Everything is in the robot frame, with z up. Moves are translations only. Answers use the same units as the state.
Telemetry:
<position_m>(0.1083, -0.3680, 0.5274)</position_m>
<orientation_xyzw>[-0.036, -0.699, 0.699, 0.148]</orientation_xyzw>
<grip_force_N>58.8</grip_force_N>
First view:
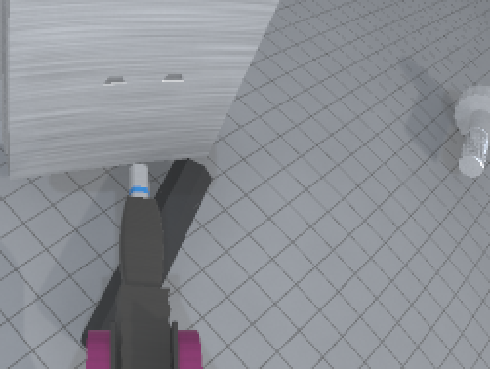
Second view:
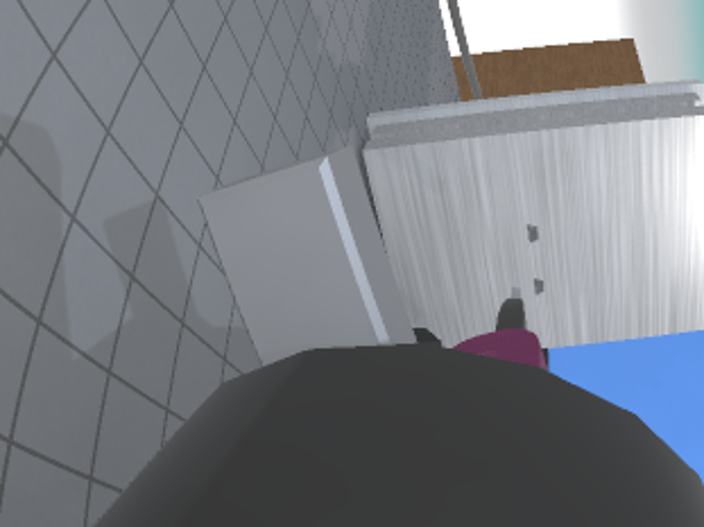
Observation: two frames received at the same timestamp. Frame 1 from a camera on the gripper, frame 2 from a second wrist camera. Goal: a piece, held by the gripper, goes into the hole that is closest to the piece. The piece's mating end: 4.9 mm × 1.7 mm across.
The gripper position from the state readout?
(0.1083, -0.3680, 0.5274)
